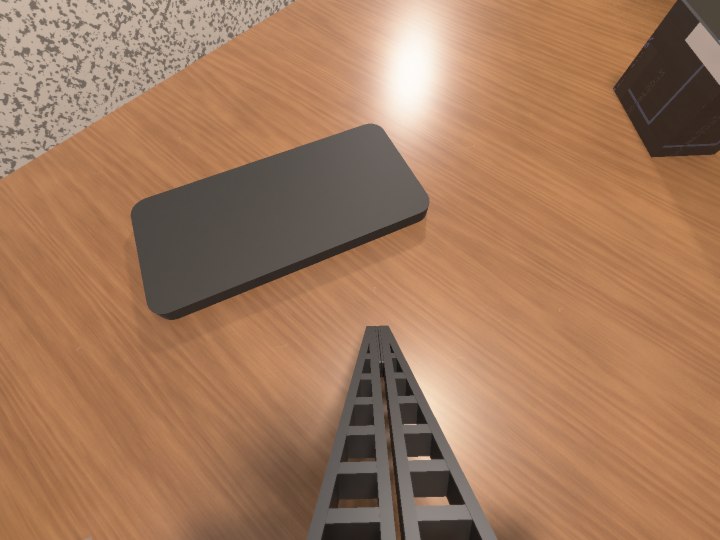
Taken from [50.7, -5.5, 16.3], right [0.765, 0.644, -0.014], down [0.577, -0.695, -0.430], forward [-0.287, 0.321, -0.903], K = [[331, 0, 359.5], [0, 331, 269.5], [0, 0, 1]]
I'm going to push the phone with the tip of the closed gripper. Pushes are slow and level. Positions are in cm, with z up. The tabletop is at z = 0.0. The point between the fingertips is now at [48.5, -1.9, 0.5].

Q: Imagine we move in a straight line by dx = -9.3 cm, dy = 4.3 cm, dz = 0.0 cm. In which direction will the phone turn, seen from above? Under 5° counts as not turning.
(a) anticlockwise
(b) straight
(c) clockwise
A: a
